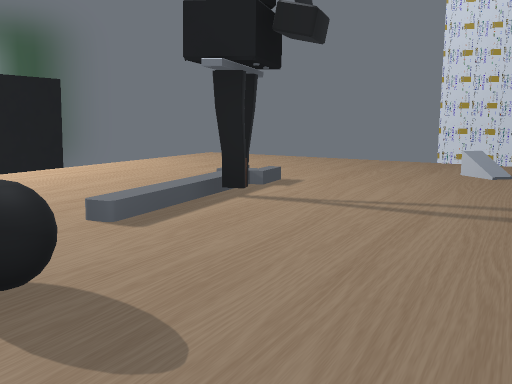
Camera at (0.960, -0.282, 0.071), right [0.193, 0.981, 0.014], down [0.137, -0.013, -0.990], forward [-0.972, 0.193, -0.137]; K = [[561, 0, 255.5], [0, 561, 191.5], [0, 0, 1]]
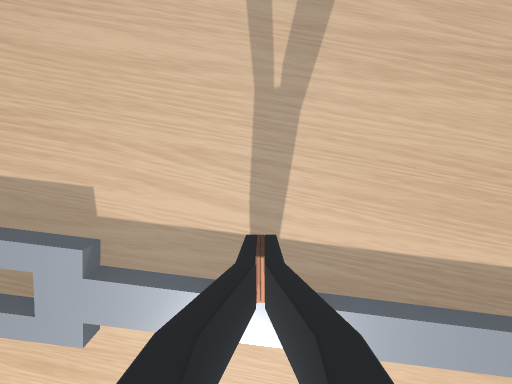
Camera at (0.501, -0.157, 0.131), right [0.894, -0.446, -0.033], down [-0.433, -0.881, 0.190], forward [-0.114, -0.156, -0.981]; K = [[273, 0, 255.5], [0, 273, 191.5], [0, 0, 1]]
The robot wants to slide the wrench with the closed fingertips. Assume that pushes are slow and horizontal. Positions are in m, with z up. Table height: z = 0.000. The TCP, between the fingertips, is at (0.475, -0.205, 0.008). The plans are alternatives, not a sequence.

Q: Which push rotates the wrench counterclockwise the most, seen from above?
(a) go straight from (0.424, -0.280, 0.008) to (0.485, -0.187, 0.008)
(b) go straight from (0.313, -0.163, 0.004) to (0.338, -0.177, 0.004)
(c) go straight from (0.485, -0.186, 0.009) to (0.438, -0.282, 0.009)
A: (a)

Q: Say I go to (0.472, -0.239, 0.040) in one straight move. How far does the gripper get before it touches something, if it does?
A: All the way

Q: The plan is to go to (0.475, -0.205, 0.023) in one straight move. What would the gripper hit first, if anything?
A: Nothing

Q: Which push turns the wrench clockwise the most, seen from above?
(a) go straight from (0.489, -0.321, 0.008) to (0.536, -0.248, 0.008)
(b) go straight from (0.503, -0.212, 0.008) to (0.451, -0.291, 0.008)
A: (b)

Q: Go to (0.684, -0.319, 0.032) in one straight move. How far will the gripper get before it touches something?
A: All the way
